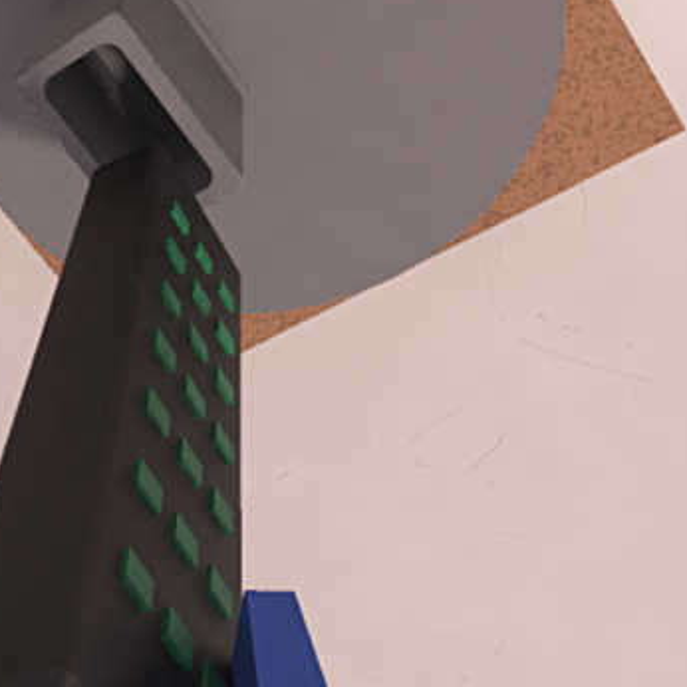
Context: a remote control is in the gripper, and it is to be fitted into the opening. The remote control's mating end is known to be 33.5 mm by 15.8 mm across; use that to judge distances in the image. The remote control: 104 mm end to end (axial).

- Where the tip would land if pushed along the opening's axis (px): (170,204)
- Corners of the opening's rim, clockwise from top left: (36,86), (111,36), (220,180), (145,223)

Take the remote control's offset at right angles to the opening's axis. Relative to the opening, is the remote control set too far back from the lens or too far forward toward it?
Too far back from the lens, 13.5 mm.

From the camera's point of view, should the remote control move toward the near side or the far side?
Toward the near side.
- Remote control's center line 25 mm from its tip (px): (156,301)
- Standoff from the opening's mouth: 8.0 mm

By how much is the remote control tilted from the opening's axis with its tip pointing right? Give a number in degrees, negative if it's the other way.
0
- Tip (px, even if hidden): (167,225)
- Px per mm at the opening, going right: 5.2

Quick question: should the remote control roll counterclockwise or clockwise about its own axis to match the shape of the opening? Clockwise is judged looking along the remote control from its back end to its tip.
Counterclockwise
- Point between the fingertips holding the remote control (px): (108,622)

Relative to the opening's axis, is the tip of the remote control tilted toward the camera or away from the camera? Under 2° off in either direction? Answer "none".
none
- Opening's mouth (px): (129,133)

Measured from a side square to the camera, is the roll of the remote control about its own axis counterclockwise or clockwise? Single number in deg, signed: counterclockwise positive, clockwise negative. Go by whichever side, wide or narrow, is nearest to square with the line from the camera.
36
